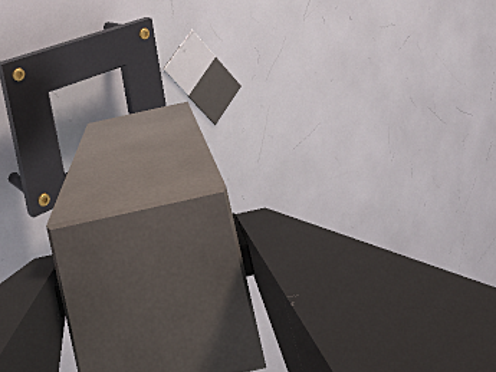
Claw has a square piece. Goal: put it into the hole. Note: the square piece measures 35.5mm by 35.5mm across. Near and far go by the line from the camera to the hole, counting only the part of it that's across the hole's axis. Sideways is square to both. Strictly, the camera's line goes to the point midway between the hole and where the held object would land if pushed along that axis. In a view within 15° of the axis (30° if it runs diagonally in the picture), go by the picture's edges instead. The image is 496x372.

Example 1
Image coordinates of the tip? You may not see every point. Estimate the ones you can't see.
(148, 162)

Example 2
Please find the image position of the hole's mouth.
(96, 120)

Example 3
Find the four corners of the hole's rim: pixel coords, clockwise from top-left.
(49, 92), (125, 66), (139, 146), (66, 178)

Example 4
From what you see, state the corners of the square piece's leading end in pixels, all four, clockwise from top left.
(90, 124), (185, 103), (207, 199), (111, 220)

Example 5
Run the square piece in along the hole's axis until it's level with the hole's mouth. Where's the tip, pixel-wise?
(86, 133)

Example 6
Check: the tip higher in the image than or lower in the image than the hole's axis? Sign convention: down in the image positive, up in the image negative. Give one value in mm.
6

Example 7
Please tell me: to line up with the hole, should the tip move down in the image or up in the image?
up

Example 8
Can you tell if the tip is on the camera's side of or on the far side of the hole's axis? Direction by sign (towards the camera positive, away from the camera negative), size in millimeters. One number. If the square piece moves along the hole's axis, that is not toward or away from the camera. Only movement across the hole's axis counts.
2

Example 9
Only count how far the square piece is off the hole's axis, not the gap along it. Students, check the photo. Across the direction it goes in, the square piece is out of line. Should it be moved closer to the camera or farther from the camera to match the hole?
Farther

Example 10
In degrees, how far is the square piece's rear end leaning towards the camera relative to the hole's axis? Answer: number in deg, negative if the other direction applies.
32

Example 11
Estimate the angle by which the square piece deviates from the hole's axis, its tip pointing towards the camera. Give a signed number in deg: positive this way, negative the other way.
-32

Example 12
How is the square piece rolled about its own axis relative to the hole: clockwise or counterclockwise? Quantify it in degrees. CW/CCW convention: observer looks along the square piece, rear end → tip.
0°

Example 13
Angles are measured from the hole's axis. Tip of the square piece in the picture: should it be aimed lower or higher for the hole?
lower

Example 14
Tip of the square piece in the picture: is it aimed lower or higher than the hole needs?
higher
